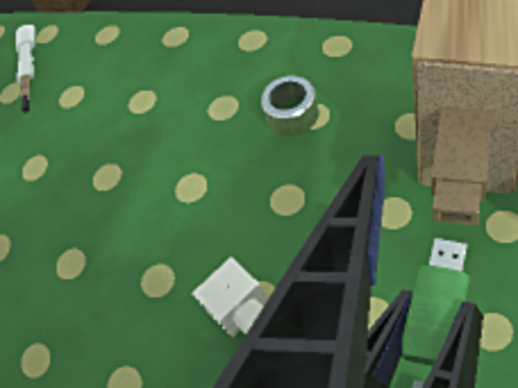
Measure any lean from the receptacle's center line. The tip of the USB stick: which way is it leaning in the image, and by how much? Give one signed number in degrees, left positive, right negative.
-5°

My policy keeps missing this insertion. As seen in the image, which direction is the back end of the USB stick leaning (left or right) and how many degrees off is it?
Left, 5 degrees

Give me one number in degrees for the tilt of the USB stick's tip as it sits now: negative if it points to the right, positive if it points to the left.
-5°

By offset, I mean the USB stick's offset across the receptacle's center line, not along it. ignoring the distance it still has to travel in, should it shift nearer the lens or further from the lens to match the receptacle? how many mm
further from the lens, 10 mm

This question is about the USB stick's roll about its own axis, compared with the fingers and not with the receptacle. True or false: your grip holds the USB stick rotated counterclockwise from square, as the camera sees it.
False
